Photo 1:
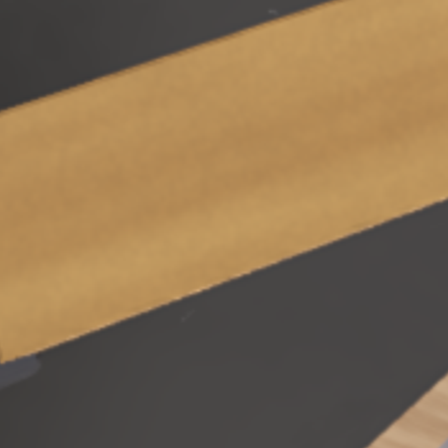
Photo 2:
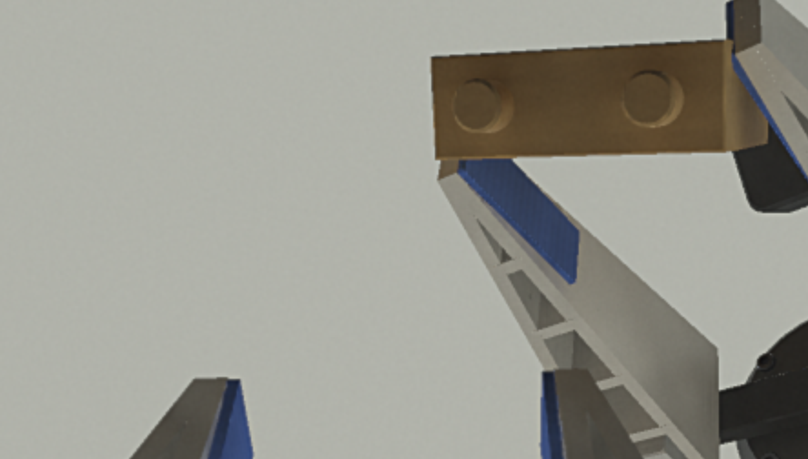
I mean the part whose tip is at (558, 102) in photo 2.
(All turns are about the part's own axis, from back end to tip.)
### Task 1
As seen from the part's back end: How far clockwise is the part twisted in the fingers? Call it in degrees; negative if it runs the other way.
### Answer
-19
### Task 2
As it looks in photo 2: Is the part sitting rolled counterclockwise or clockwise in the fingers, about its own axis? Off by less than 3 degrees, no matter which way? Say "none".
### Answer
clockwise
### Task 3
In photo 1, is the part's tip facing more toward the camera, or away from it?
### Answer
away
